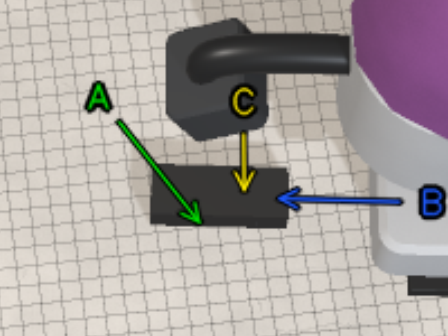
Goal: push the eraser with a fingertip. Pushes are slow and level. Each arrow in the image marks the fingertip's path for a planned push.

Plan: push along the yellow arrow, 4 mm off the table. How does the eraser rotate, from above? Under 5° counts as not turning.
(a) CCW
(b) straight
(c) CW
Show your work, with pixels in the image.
The push goes from [243, 133] to [244, 189].
In the image, it goes mostly down.
The center of mass is at [219, 196].
The push's line passes right of the center of mass.
Pushing down, right of the center of mass, turns it clockwise.
Answer: c
